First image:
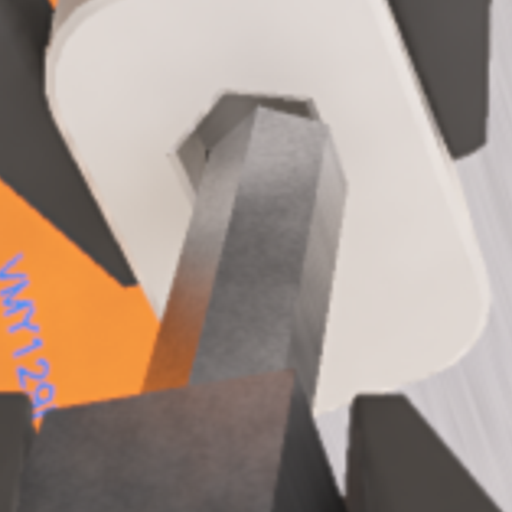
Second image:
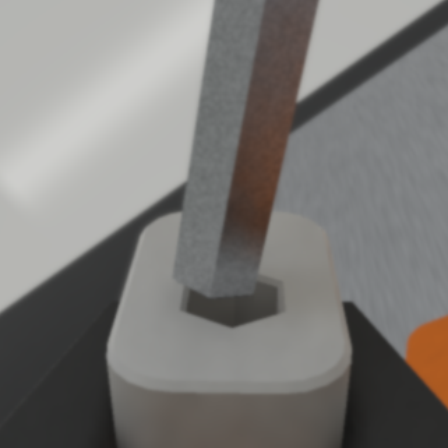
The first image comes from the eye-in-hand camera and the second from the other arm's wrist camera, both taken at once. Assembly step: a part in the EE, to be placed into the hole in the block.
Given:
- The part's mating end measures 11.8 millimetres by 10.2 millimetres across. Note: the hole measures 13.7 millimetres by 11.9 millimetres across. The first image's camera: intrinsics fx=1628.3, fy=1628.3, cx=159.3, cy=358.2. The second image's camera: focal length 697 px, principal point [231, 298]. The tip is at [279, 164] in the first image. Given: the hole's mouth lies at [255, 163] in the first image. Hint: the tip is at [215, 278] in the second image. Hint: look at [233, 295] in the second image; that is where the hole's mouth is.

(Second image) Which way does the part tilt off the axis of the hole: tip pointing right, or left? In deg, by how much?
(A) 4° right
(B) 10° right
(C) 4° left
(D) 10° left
D
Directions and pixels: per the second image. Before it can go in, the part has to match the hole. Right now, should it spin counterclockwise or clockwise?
counterclockwise
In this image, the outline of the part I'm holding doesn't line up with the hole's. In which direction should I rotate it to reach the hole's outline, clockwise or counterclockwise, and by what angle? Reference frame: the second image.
Counterclockwise, 5°.
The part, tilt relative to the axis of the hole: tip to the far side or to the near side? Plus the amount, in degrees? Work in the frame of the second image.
0°
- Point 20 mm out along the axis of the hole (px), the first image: [263, 285]
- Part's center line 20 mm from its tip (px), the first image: [249, 304]
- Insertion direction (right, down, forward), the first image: [0.02, -0.55, 0.83]
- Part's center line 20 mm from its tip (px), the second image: [243, 126]
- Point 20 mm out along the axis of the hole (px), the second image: [233, 146]
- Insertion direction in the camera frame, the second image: [0.00, 0.85, 0.52]
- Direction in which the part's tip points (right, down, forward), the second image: [-0.17, 0.84, 0.51]
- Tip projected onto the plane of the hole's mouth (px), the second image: [215, 297]
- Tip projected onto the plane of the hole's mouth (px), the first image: [278, 149]
